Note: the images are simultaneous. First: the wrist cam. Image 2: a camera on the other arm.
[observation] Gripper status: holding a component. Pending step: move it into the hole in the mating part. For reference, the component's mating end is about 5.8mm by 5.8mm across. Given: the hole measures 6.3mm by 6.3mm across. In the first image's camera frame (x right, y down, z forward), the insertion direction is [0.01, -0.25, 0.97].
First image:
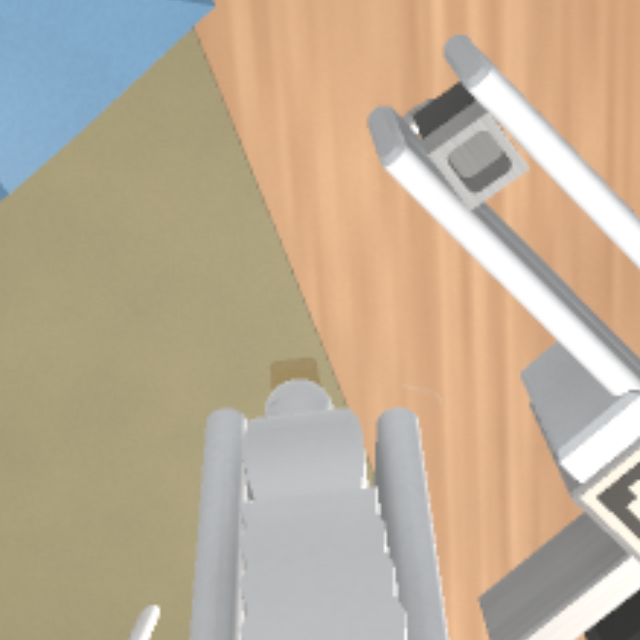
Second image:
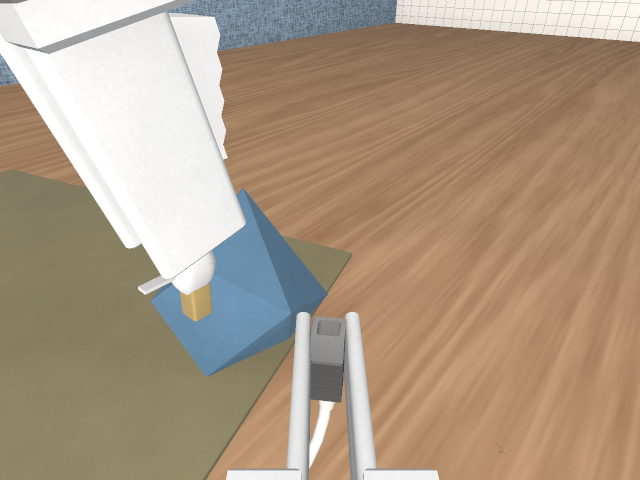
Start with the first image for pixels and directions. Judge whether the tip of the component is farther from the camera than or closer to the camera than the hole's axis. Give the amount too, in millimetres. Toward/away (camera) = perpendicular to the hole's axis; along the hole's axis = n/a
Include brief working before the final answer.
The first image: tip at (295, 380), hole at (479, 161)
The second image: tip at (197, 312), hole at (328, 327)
Let g be the gap along the axis, d the offset away from the first image's camera, and s the offset to the right in the first image
s ≈ -27.0 mm
In the first image it looks 12.5 mm out along the axis: 0.28 g + 0.91 d + 0.31 s = 12.5
In the second image it looks 2.9 mm out along the axis: 0.77 g - 0.55 d - 0.33 s = 2.9
Solving: g = 7.0 mm, d = 20.8 mm
So: 20.8 mm farther
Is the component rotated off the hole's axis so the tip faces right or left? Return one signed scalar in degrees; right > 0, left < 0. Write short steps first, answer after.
Tip at (295, 380)
30 mm back along its center line: (309, 509)
If it were straight, that would be at (292, 509)
The difference has a component of 16.7 px right
At about 10.18 px/mm, that's 16.7 / 10.18 = 1.6 mm
Its tail end leans asin(1.6 / 30) = 3° that way, so its tip points left
So: -3
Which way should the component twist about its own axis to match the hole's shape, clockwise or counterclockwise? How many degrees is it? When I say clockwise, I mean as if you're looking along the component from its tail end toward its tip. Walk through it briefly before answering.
Across its tip, its midline runs from (271, 383) to (319, 377)
Matched to the hole, that would run from (276, 394) to (314, 366)
So it's rolled about 31° clockwise
So: 31° counterclockwise
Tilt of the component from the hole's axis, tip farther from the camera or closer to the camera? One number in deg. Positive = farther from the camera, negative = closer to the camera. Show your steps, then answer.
If it were straight, the component would be seen about 24° from end-on
It's seen about 25° from end-on
Its tail end leans 25 - 24 = 1° farther from the camera, so its tip points closer to the camera
So: -1
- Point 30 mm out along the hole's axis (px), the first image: (521, 236)
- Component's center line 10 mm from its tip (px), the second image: (193, 280)
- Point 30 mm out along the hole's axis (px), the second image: (331, 228)
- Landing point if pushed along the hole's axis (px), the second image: (201, 333)
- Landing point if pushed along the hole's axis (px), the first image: (295, 357)
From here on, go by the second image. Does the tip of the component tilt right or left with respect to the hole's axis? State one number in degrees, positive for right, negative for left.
-2
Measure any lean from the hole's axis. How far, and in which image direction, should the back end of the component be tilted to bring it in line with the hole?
2° to the left
